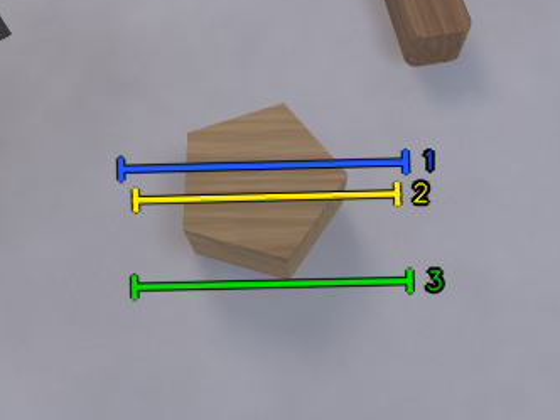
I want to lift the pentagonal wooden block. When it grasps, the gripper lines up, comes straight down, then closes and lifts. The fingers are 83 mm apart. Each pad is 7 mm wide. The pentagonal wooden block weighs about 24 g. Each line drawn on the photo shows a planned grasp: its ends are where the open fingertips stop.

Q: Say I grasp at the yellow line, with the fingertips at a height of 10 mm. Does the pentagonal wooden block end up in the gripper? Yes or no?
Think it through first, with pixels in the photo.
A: Open fingertips: [135, 200] and [397, 193]
Way in: clear.
The fingers overlap it by 14 mm from their tips.
Width at the pads: 47 mm
Once gripped, the pads press on it head-on.
Weight: about 24 g
Center of mass: [260, 192], 4 mm horizontally from the middle of where it's gripped
The pads can hold that.
Answer: Yes
